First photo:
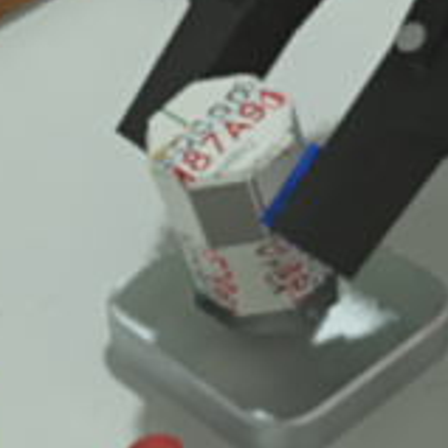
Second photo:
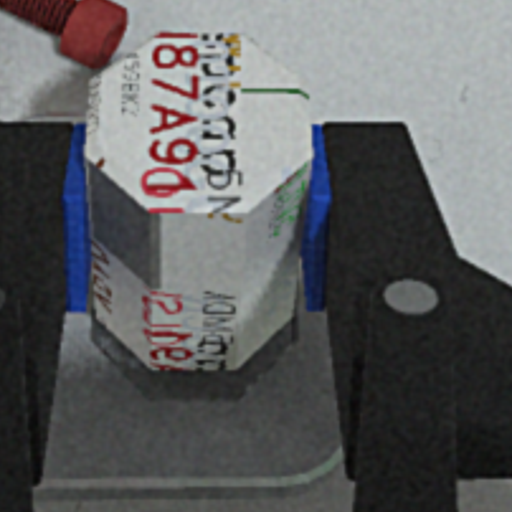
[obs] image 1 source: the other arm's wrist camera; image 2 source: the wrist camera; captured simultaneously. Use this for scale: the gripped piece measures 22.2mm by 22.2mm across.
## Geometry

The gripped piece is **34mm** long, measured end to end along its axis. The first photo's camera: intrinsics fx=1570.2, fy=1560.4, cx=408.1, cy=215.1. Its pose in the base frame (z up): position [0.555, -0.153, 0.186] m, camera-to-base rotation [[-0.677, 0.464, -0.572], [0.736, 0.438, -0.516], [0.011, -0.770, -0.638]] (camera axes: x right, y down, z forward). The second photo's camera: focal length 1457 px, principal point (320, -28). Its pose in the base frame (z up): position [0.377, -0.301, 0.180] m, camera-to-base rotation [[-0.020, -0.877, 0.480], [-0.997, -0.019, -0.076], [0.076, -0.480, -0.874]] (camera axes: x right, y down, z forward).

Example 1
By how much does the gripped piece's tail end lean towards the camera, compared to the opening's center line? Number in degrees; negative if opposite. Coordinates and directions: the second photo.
-14
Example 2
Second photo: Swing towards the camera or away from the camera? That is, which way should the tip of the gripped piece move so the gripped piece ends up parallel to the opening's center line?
Away
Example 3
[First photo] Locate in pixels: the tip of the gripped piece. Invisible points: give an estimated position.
(267, 263)
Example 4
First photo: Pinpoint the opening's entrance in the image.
(268, 282)
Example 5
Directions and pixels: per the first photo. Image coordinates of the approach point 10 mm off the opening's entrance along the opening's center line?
(265, 237)
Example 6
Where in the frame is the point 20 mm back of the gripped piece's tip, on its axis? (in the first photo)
(239, 185)
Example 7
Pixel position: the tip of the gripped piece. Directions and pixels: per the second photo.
(195, 286)
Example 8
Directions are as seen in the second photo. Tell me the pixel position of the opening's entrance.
(196, 297)
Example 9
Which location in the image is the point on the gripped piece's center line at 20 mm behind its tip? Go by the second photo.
(197, 189)
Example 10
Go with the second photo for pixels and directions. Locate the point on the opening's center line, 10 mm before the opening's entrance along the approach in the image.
(196, 271)
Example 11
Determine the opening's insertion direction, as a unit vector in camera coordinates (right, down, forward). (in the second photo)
[-0.08, 0.48, 0.87]
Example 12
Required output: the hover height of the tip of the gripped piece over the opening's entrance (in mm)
4.3
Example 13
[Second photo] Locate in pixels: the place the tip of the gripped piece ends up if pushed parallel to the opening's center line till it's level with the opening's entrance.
(195, 297)
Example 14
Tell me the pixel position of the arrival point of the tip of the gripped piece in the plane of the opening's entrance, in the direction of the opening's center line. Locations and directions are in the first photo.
(269, 282)
